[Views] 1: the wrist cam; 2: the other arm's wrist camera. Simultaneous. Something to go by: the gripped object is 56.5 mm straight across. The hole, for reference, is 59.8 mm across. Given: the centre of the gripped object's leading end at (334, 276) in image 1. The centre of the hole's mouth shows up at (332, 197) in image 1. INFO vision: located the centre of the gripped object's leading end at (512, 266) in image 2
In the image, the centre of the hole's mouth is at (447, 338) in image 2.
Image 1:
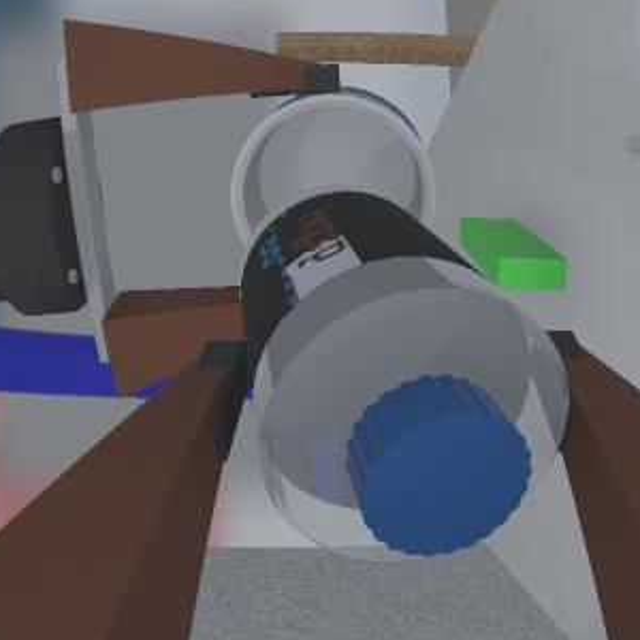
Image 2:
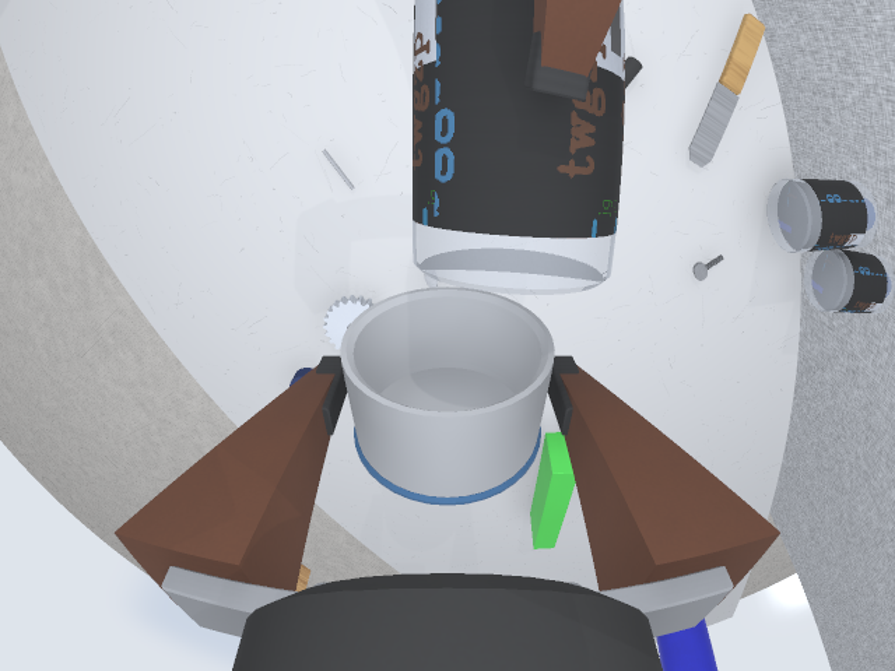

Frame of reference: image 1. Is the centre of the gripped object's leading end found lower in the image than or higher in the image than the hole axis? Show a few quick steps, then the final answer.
Leading end at (334, 276), hole at (332, 197)
Gap along the axis ≈ 24.9 mm
Pushed straight in, it lands at (337, 252)
Its miss has a component of 54.2 px down in the image
Scale that way ≈ 2.94 px/mm
Offset = 54.2 / 2.94 = 18.4 mm
Answer: lower
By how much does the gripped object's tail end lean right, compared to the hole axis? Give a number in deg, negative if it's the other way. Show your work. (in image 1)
Leading end at (334, 276)
50 mm back along its center line: (372, 347)
If it were straight, that would be at (326, 348)
The difference has a component of 46.0 px right
At about 4.45 px/mm, that's 46.0 / 4.45 = 10.3 mm
Its tail end leans asin(10.3 / 50) = 12° that way, so its leading end points left
Answer: 12
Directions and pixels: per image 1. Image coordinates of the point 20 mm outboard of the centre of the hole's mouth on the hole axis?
(329, 211)
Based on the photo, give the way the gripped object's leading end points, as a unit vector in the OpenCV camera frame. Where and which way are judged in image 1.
[-0.24, -0.38, 0.89]
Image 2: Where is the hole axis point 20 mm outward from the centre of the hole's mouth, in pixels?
(447, 282)
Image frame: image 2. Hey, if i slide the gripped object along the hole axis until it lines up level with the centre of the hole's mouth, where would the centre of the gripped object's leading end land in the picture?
(505, 337)
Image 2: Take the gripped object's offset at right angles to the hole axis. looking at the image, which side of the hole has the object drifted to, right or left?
right
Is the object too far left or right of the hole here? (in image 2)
right
